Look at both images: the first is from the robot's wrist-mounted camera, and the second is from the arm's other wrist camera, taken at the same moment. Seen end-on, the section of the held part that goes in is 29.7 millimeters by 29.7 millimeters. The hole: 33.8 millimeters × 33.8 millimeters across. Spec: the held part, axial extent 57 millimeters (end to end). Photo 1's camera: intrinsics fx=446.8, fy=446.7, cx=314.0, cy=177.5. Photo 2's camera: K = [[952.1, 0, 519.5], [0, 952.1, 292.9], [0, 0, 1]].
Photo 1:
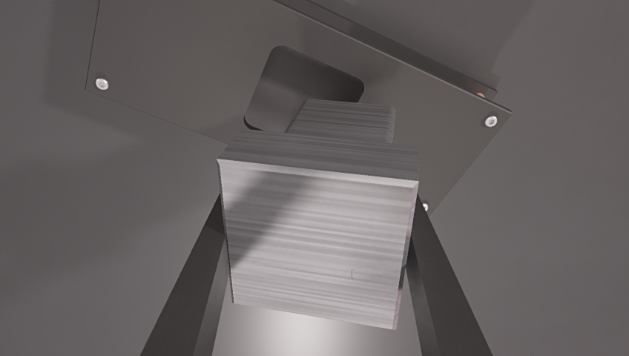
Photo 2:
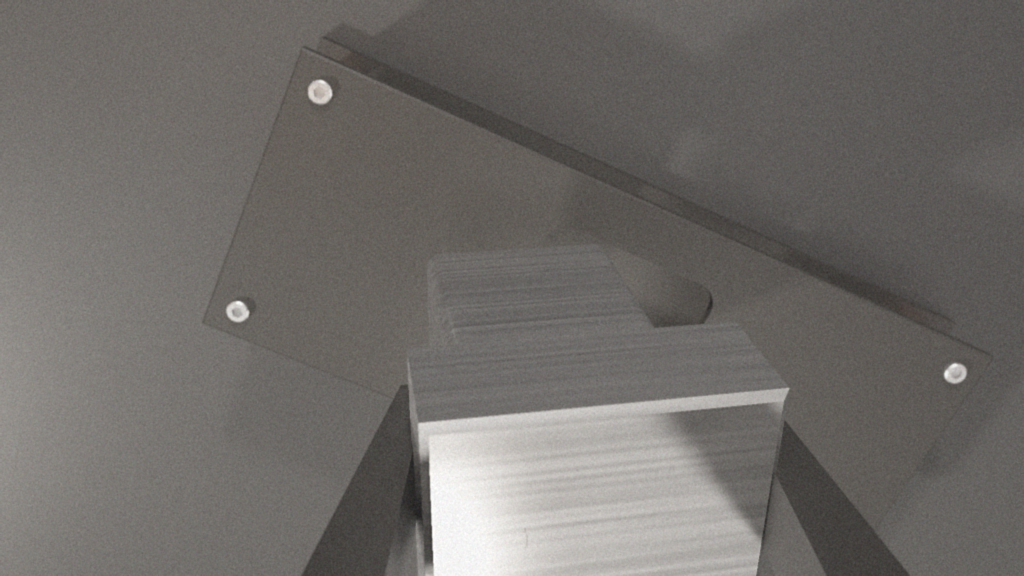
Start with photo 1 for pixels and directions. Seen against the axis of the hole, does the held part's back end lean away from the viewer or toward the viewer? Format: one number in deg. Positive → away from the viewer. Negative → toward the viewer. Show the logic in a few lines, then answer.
Tip at (346, 143)
50 mm back along its center line: (317, 233)
If it were straight, that would be at (355, 253)
The difference has a component of 16.3 px toward the viewer
At about 3.01 px/mm, that's 16.3 / 3.01 = 5.4 mm
Its back end leans asin(5.4 / 50) = 6° that way, so its tip points away from the viewer
Answer: -6

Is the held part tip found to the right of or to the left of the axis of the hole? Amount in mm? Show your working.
Tip at (346, 143), hole at (302, 105)
Gap along the axis ≈ 13.3 mm
Pushed straight in, it lands at (345, 124)
Its miss has a component of 42.6 px to the right
Scale that way ≈ 2.85 px/mm
Offset = 42.6 / 2.85 = 14.9 mm
Answer: 14.9 mm right

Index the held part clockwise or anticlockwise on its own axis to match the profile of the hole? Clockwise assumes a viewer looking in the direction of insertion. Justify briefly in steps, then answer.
Across its tip, its midline runs from (305, 139) to (389, 148)
Matched to the hole, that would run from (308, 124) to (383, 163)
So it's rolled about 24° anticlockwise
Answer: clockwise

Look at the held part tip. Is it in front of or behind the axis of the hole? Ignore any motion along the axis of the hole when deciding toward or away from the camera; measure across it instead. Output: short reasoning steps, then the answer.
Photo 1: tip at (346, 143), hole at (302, 105)
Photo 2: tip at (516, 326), hole at (597, 335)
Let g be the gap along the axis, d the offset away from photo 1's camera, and s the offset to the right in photo 1
s ≈ 15.0 mm
In photo 1 it looks 11.3 mm out along the axis: 0.45 g + 0.89 d - 0.09 s = 11.3
In photo 2 it looks -4.1 mm out along the axis: 0.4 g - 0.9 d - 0.17 s = -4.1
Solving: g = 13.1 mm, d = 7.6 mm
Answer: behind

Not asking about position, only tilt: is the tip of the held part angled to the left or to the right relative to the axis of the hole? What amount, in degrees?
10° right
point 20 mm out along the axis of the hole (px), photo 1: (299, 134)
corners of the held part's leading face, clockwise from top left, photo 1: (305, 99), (393, 107), (385, 185), (304, 175)
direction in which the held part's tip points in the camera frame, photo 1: [0.20, -0.49, 0.85]
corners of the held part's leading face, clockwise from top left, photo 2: (430, 257), (600, 245), (592, 389), (435, 404)
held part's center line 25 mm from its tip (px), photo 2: (546, 407)
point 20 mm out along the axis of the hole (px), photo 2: (606, 383)
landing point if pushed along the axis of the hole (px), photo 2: (516, 299)
